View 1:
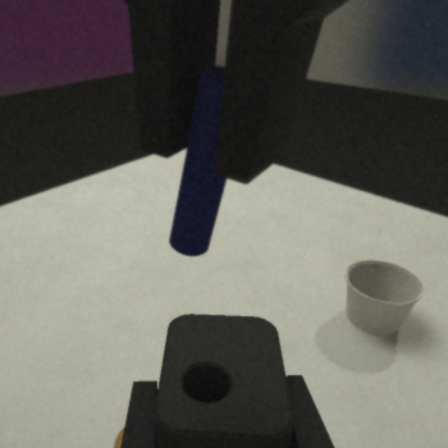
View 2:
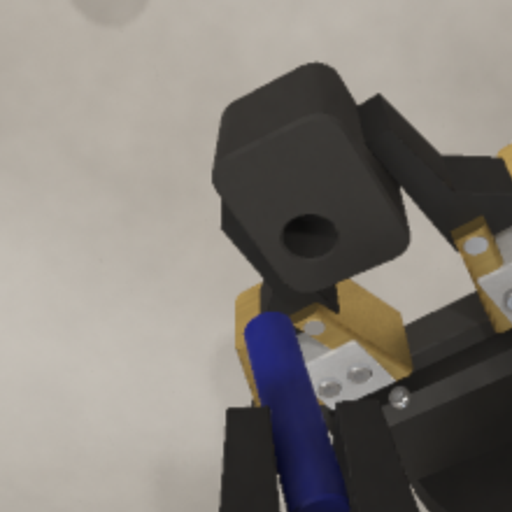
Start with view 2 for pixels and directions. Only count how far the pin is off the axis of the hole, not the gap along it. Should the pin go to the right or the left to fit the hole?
It should go to the right.

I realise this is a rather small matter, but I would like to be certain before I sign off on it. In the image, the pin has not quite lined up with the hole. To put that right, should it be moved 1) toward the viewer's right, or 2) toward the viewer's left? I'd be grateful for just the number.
1

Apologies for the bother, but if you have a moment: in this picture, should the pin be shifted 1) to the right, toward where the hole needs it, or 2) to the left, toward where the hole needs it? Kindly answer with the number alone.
1

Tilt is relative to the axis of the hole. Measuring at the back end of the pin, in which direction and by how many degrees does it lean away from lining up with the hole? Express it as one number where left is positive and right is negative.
-13°

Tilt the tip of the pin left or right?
Right

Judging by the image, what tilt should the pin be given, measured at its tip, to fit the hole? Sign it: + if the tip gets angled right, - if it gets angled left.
13°

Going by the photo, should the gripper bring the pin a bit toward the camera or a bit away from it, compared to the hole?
A bit away from the camera, 4.1 mm.

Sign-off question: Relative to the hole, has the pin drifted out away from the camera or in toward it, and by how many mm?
In toward the camera, 4.1 mm
